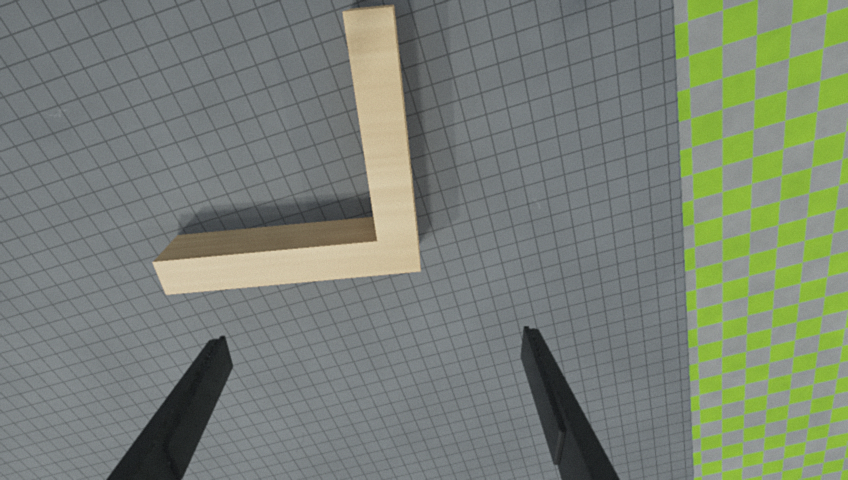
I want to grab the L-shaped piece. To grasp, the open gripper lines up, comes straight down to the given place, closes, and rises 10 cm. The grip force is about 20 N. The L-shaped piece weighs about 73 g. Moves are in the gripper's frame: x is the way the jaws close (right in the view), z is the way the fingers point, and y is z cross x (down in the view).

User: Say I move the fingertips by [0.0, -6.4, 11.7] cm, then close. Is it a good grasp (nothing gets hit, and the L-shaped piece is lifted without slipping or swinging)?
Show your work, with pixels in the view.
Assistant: Open fingertips: [290, 33] and [472, 30]
Their height above the table: 1.8 cm
Way in: clear.
The fingers overlap it by 1.0 cm from their tips.
Width at the pads: 1.8 cm
Once gripped, the pads press on it head-on.
Weight: about 73 g
Center of mass: [331, 202], 8.0 cm horizontally from the middle of where it's gripped
The pads can hold that.
Answer: Yes
